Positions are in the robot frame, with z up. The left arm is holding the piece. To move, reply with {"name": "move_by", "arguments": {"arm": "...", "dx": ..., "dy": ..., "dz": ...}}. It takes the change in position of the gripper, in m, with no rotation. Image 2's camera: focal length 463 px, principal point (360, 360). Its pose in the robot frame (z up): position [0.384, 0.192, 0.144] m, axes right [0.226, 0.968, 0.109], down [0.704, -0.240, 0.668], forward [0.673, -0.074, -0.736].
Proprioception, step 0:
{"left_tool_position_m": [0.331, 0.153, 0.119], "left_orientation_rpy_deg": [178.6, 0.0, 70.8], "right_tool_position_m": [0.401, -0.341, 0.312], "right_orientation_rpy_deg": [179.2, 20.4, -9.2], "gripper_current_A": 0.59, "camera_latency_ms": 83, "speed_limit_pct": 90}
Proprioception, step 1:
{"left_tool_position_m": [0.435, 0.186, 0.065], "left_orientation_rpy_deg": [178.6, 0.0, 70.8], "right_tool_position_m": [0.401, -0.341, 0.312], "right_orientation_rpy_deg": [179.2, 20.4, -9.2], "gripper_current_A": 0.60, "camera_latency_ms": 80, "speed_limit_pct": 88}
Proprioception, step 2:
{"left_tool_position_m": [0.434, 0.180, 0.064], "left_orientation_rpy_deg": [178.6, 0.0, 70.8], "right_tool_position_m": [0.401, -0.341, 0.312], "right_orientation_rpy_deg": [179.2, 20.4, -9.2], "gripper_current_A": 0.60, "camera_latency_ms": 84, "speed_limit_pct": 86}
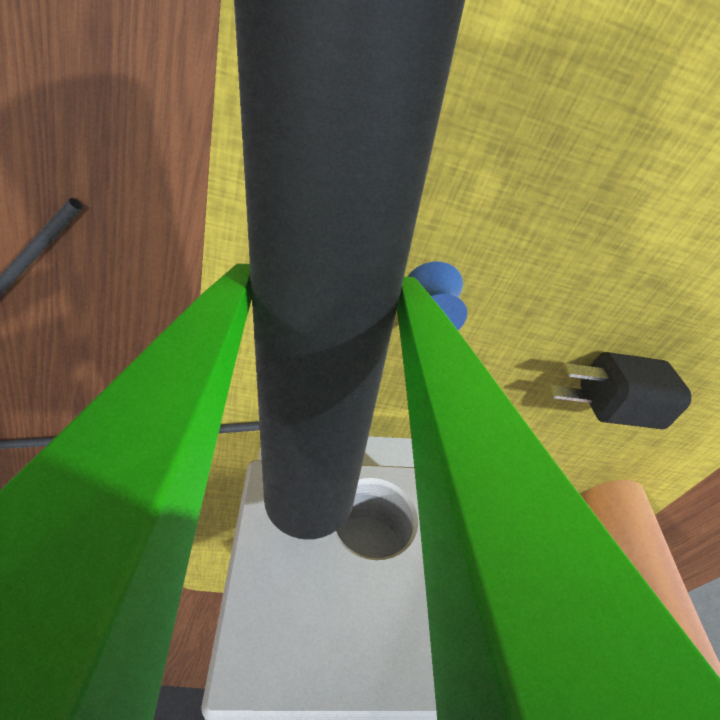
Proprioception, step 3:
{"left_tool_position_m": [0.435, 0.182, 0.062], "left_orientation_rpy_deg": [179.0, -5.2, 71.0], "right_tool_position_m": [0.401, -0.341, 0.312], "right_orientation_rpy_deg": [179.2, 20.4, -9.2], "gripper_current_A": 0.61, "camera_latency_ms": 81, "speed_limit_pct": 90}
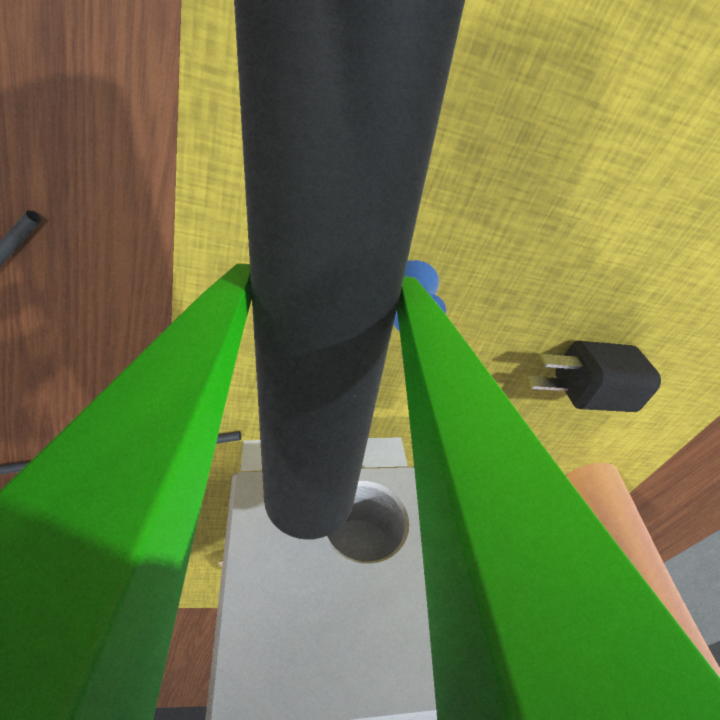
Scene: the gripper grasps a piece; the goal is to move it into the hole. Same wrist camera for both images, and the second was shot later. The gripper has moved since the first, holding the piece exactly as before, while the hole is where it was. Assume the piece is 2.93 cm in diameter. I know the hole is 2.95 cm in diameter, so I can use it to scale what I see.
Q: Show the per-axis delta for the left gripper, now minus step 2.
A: [0.001, 0.002, -0.002]
